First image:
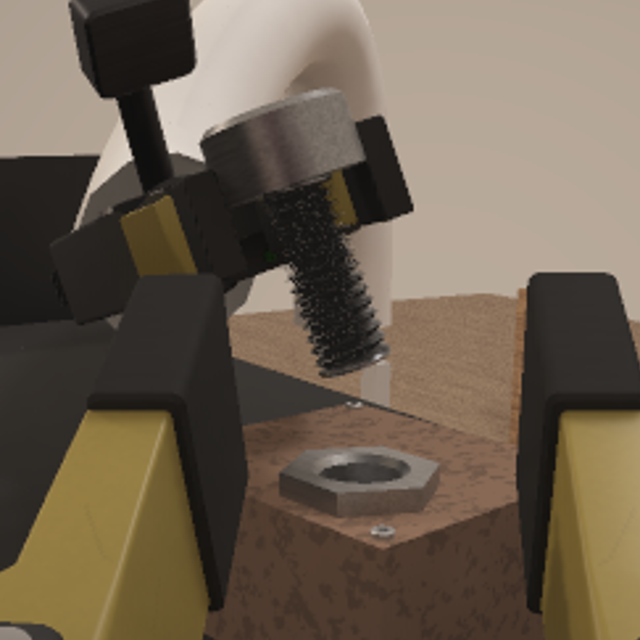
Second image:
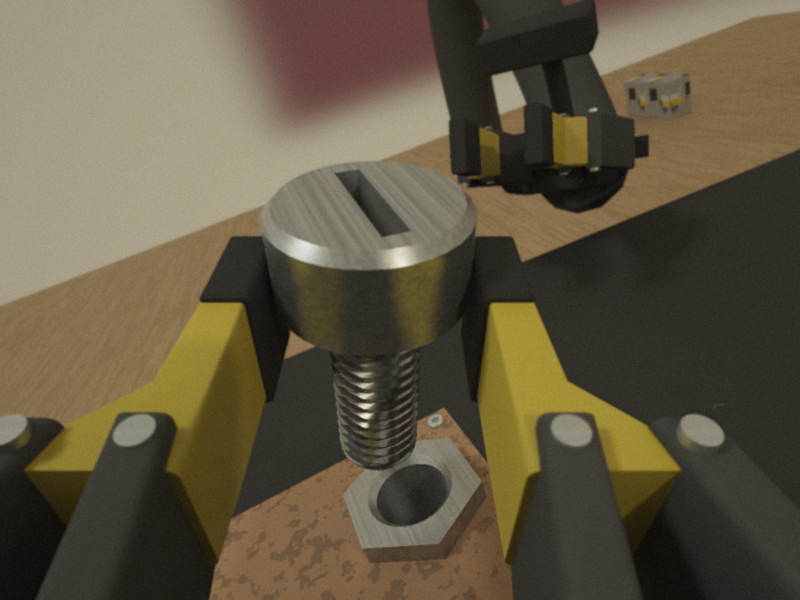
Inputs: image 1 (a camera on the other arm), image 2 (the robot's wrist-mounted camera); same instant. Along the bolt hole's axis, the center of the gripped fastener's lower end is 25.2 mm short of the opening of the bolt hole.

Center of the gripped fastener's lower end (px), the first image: (355,365)
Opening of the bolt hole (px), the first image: (361,467)
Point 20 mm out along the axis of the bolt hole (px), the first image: (363,390)
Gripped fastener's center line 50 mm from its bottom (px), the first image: (291,176)
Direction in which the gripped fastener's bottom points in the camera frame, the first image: [0.31, 0.93, 0.21]
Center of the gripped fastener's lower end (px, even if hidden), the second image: (378,439)
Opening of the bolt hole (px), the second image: (409,488)
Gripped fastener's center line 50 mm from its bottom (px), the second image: (372,279)
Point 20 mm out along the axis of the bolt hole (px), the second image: (387,437)
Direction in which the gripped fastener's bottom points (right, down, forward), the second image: [0.00, 0.79, 0.61]
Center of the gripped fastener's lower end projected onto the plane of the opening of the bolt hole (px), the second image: (408,504)
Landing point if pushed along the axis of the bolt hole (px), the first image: (353,461)
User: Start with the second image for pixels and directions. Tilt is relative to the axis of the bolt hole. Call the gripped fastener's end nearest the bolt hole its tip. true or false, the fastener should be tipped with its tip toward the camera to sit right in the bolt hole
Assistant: true
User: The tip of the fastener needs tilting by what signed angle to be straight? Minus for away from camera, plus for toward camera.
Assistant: +15°
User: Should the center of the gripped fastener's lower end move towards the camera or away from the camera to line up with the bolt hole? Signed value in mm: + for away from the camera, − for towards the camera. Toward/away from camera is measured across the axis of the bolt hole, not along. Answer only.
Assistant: 5.3
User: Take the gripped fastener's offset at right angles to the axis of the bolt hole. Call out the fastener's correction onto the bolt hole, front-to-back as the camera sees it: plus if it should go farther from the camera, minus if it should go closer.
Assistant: +5.3 mm
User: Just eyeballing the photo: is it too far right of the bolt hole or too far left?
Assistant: It's too far left.
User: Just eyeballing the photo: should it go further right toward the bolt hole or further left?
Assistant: It should go further right.
